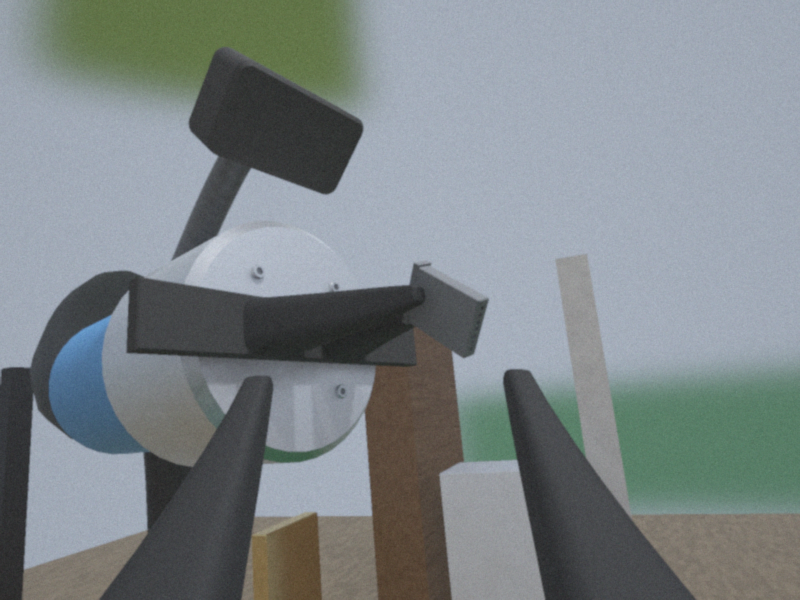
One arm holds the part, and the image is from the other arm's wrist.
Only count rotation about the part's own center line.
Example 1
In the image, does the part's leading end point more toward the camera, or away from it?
Toward

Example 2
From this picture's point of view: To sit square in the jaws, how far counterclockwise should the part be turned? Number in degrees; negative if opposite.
-19
